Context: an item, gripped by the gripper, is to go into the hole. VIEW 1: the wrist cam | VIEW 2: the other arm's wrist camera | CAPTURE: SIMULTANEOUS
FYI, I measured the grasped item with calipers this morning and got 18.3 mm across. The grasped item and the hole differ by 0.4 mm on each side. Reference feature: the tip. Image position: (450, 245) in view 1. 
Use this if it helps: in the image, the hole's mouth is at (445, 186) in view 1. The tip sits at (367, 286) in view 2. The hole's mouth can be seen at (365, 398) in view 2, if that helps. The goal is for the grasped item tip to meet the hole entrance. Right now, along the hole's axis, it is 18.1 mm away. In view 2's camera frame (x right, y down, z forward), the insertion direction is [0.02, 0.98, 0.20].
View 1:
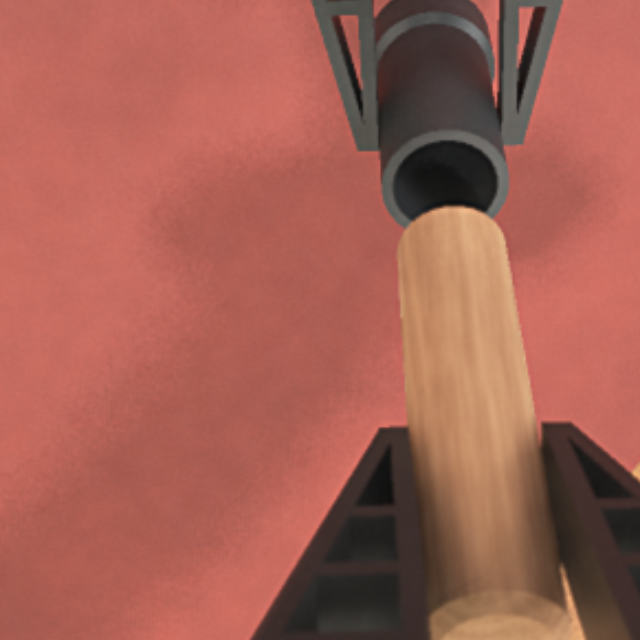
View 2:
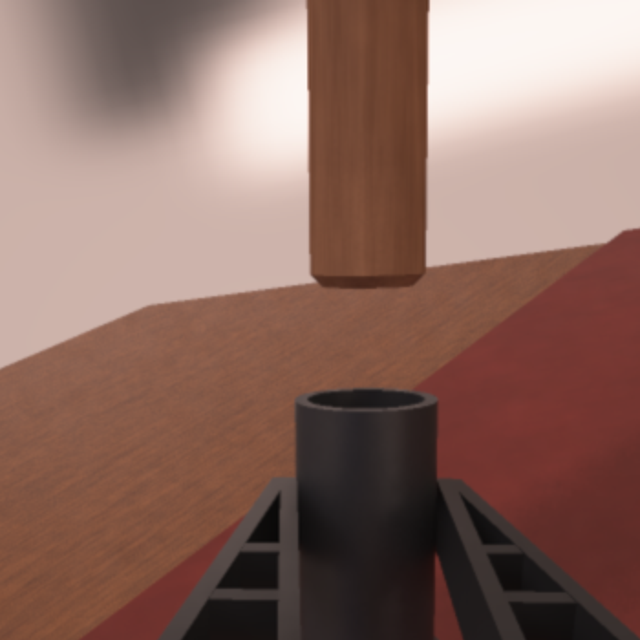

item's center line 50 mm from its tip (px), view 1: (474, 456)
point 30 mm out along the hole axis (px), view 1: (457, 288)
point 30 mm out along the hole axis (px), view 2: (365, 209)
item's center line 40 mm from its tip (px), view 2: (367, 17)
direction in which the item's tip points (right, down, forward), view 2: [0.02, 0.98, 0.20]
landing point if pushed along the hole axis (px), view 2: (367, 398)
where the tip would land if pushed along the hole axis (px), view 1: (443, 186)
